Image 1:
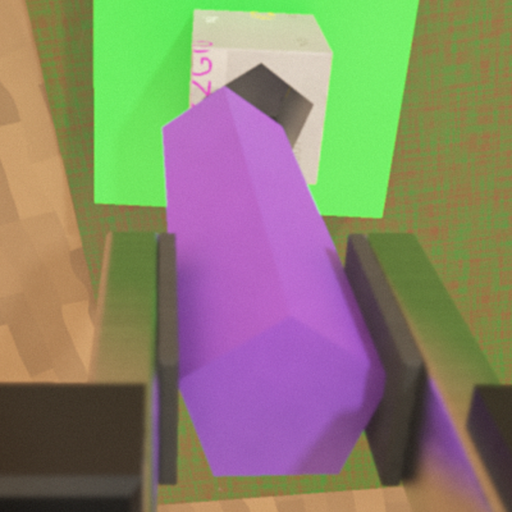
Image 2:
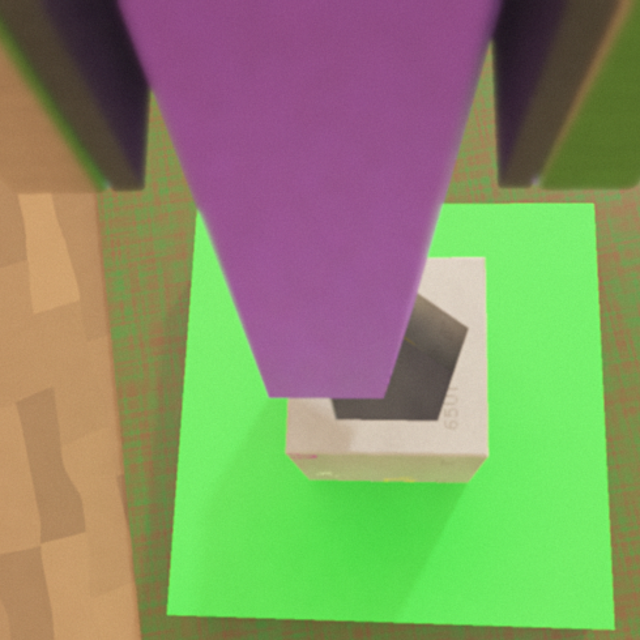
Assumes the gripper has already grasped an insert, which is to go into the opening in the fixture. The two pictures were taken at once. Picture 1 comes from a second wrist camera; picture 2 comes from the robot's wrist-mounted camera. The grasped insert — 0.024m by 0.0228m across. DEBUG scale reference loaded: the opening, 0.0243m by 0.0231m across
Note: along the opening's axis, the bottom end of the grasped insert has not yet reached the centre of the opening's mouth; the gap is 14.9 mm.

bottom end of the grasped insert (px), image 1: (221,145)
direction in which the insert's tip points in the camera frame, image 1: [-0.03, -0.41, 0.91]
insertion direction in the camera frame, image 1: [0.05, -0.41, 0.91]
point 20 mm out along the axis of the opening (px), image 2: (385,308)
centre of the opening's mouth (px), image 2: (387,352)
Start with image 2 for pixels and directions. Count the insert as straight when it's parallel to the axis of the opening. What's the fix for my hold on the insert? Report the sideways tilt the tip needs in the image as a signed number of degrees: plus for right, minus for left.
4°
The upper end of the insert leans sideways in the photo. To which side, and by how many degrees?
Right, 4°
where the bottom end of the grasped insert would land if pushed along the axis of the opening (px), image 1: (220,117)
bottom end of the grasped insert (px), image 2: (326,323)
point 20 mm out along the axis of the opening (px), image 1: (262,156)
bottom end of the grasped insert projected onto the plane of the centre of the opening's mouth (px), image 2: (334,353)
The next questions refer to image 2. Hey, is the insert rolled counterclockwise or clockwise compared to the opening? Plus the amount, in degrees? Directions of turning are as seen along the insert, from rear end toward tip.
counterclockwise, 1°
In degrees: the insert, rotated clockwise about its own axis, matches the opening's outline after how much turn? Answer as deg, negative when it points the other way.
1
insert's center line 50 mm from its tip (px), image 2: (318,99)
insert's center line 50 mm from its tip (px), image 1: (254,285)
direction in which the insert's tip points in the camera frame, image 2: [-0.01, 0.23, 0.97]
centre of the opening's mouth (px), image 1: (256,118)
